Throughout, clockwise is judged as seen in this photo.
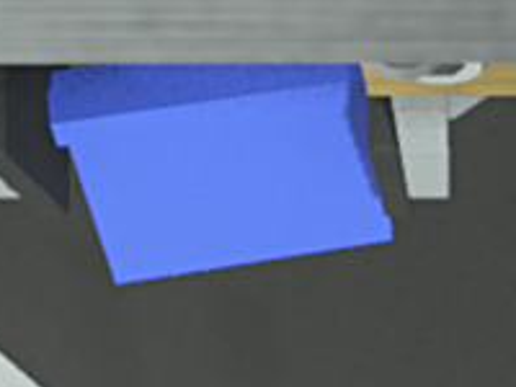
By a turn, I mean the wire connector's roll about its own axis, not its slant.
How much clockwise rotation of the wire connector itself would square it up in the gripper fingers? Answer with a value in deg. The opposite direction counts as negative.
13
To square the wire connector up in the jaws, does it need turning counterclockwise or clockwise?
clockwise
